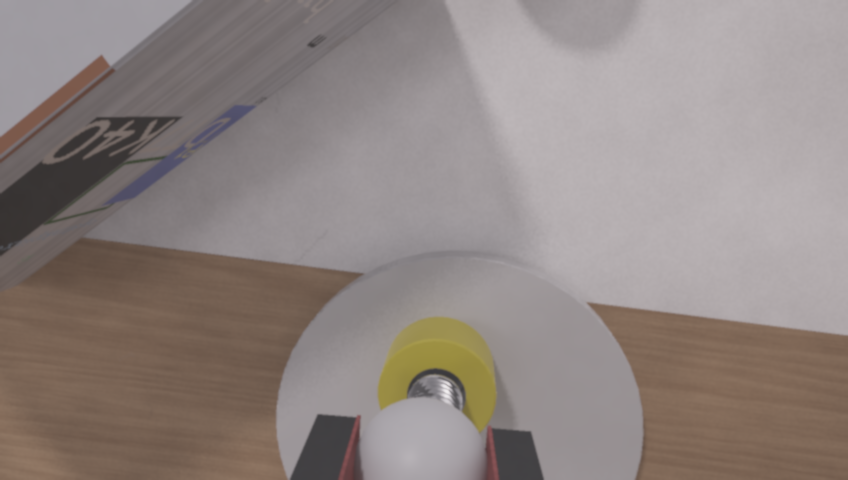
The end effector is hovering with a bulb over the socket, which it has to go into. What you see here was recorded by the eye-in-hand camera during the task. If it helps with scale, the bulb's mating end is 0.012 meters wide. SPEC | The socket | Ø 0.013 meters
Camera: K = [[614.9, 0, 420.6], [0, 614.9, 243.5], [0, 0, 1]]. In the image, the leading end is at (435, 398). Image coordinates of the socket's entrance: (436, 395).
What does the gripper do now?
Tilt the bulb's tail end 3° right, pivoting on its leading end. Then slide it straight in.
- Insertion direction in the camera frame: [0.08, -0.21, 0.98]
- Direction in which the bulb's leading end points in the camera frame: [0.12, -0.21, 0.97]
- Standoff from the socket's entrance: 2 mm
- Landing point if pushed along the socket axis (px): (436, 394)
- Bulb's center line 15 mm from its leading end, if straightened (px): (431, 434)
